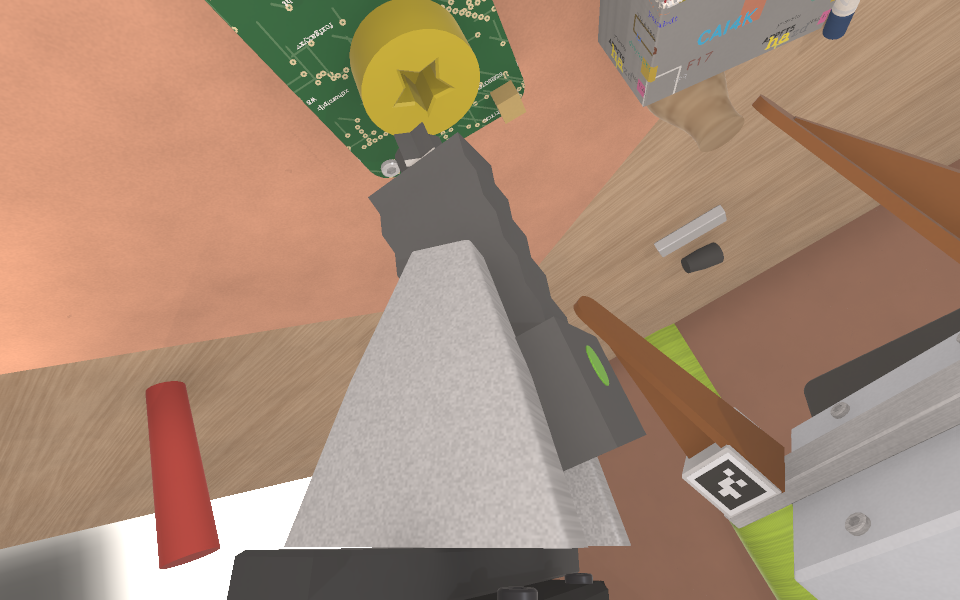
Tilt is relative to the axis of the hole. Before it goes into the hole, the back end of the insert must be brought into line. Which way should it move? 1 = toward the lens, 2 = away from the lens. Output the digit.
1
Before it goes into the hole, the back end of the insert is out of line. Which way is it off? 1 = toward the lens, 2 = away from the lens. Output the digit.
2
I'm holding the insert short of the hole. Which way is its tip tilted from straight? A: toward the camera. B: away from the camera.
A
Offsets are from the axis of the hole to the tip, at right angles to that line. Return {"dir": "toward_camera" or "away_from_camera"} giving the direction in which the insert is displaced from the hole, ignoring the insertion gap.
{"dir": "away_from_camera"}
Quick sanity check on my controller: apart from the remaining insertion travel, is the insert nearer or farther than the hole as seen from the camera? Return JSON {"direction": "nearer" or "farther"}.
{"direction": "farther"}
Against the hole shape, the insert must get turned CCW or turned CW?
CW
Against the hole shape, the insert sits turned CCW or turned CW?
CCW
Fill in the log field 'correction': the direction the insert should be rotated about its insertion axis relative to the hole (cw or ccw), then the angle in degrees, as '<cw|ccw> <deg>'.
cw 8
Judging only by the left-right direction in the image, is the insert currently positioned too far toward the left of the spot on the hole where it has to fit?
Yes
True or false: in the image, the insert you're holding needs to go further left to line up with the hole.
False
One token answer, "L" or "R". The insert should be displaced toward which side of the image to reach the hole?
R
